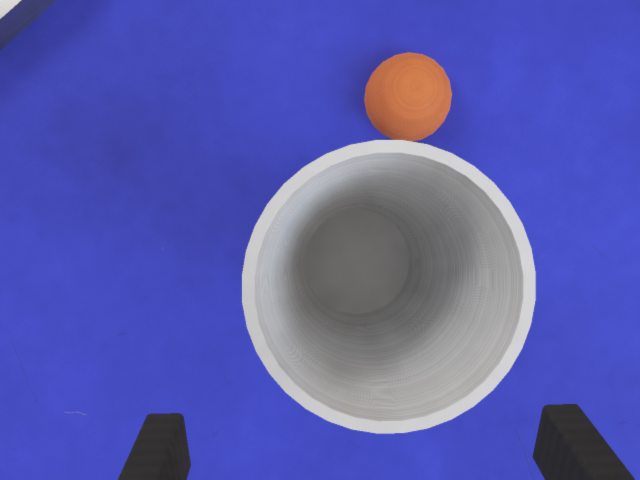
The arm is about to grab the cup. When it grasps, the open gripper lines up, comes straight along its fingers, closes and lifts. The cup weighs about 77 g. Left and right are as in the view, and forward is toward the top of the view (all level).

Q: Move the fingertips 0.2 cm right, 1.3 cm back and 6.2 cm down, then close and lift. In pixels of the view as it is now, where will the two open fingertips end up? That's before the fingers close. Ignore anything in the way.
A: [240, 395] and [455, 391]

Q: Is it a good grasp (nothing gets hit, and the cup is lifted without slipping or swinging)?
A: No.
